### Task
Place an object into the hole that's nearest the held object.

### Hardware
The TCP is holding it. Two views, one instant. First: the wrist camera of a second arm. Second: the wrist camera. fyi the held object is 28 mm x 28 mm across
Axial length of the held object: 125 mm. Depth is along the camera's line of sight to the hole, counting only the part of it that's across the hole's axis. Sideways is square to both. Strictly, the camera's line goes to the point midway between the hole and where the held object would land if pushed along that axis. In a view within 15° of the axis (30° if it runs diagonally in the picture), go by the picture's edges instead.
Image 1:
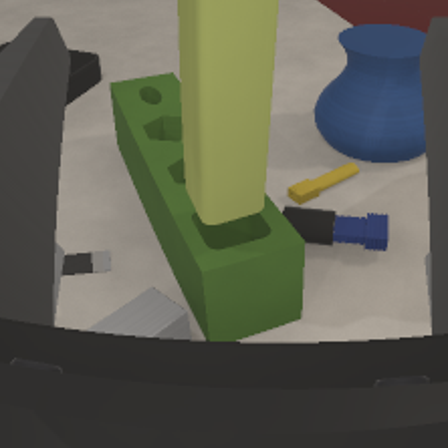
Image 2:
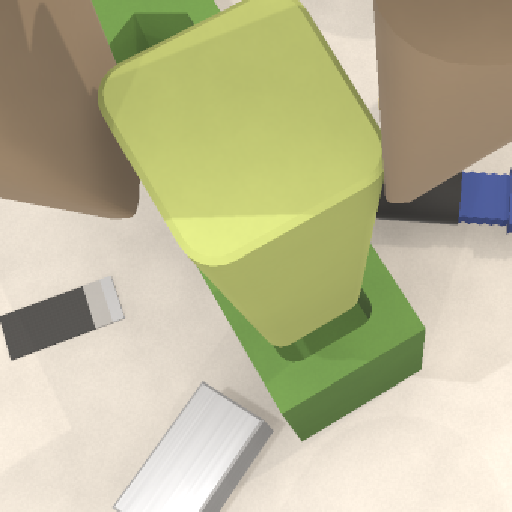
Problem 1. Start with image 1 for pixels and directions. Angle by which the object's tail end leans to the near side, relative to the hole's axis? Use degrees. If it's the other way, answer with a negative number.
+11
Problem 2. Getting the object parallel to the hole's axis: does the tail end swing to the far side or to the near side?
Far side
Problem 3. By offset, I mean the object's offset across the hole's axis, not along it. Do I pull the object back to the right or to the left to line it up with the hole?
right
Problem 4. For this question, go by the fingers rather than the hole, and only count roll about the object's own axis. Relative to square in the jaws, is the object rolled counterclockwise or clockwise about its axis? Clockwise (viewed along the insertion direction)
Counterclockwise
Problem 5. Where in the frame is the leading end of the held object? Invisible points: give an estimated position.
[224, 197]
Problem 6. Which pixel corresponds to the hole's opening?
[230, 223]
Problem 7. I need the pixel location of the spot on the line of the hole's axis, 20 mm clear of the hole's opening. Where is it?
[228, 187]
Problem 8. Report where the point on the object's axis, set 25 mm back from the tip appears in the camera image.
[224, 154]
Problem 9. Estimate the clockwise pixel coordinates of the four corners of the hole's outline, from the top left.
[188, 212], [248, 197], [275, 234], [210, 252]
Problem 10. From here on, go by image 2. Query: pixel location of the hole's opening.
[307, 299]
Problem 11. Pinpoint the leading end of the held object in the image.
[294, 281]
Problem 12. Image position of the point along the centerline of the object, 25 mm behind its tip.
[289, 265]
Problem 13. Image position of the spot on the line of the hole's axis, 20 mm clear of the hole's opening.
[299, 275]
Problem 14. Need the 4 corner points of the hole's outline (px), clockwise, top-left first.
[236, 282], [327, 232], [379, 315], [287, 369]
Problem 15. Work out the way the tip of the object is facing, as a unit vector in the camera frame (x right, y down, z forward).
[-0.10, 0.15, 0.98]
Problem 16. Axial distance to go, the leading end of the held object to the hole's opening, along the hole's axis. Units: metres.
0.0144 m
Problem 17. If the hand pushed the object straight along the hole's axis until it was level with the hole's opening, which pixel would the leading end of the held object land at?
[300, 298]
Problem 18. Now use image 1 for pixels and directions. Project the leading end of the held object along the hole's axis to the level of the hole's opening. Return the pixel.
[225, 223]
